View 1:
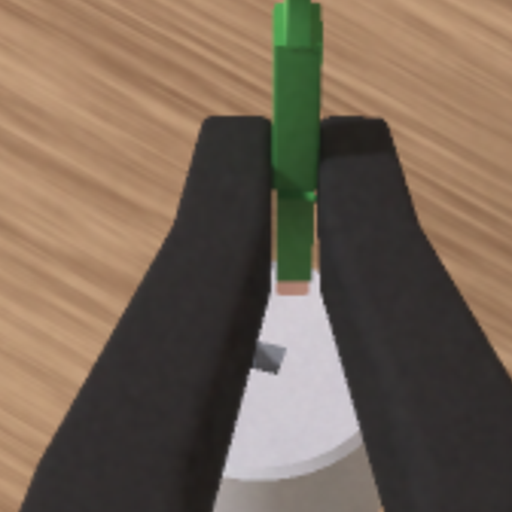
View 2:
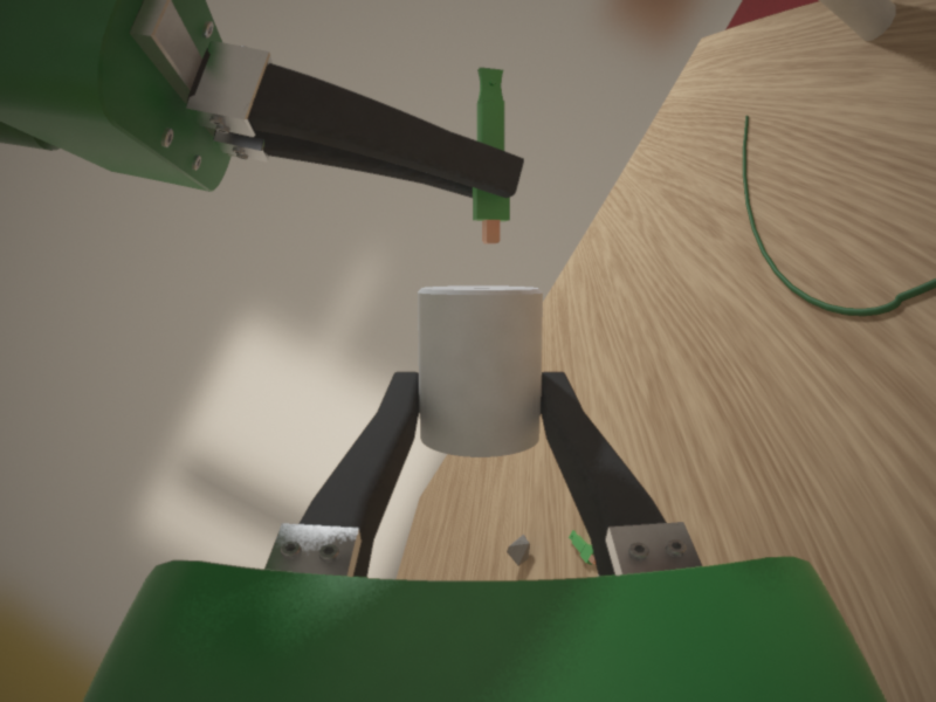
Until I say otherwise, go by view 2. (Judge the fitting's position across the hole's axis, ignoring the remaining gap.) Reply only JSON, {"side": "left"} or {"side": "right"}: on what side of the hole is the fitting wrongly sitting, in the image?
{"side": "right"}
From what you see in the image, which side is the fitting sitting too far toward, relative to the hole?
The right
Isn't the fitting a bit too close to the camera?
Yes
